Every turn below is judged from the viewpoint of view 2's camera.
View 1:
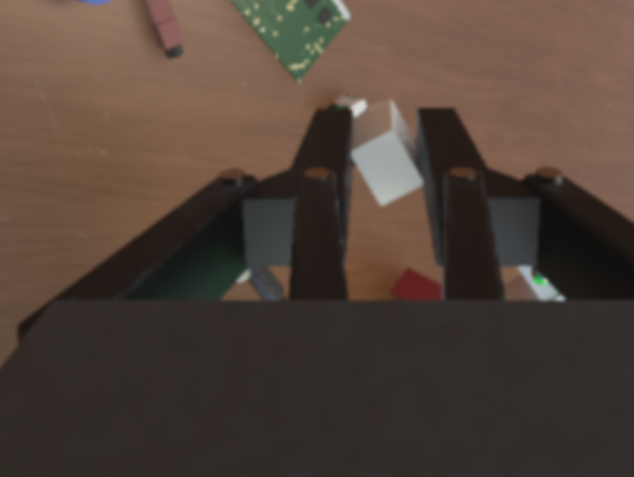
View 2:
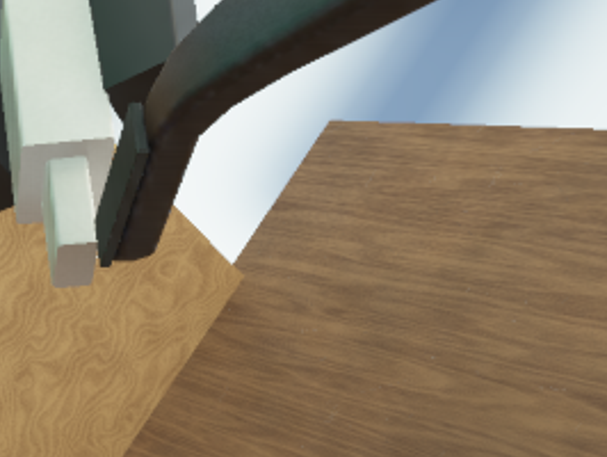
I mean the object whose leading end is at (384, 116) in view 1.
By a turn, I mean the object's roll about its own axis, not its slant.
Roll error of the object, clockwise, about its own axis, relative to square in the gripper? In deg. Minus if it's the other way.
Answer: +28
